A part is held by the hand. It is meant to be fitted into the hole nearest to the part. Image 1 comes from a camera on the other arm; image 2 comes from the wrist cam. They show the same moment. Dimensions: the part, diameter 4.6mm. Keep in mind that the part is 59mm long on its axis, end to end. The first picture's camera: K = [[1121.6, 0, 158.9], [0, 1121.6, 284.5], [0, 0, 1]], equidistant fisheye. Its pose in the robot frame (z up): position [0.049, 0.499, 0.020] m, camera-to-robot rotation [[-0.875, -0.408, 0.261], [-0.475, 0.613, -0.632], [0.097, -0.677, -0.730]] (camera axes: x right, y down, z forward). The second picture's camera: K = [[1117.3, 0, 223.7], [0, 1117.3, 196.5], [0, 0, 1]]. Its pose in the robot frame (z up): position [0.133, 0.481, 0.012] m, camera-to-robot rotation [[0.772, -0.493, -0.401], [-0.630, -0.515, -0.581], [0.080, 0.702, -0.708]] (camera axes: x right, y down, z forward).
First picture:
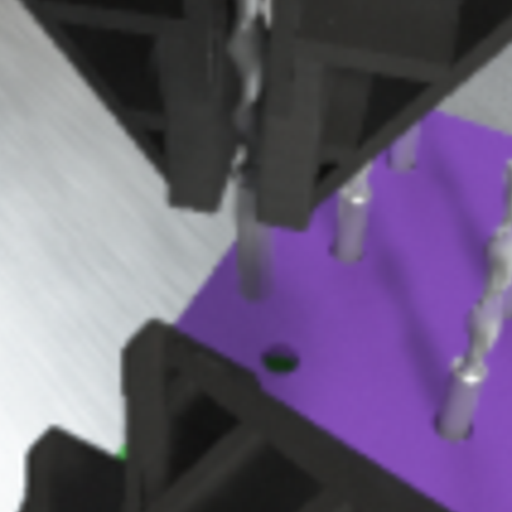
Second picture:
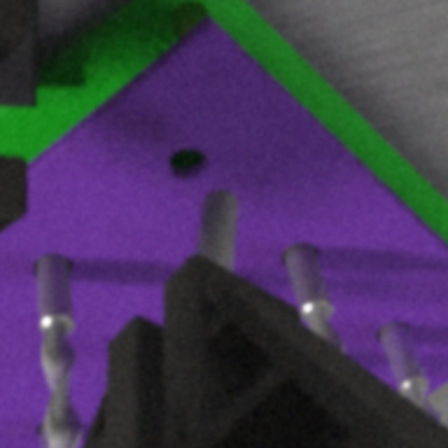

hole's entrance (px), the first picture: x=280, y=358
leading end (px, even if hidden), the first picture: x=256, y=289
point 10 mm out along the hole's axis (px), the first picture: x=286, y=308
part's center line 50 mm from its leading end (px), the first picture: x=248, y=29
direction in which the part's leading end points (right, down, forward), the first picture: [0.09, 0.50, 0.86]
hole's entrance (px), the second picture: x=187, y=164
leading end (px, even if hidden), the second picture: x=220, y=203
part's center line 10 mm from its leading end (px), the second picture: x=215, y=246
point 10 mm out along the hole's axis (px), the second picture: x=198, y=213
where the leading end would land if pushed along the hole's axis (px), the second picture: x=205, y=142
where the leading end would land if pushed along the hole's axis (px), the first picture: x=250, y=353
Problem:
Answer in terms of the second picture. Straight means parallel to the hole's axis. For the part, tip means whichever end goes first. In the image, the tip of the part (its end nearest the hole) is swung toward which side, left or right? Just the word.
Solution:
right
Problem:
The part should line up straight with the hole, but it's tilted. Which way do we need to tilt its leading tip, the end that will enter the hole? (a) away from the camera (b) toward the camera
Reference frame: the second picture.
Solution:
b
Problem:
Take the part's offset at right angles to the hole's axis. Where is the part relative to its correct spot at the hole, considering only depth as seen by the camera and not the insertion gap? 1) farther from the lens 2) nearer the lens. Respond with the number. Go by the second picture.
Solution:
2
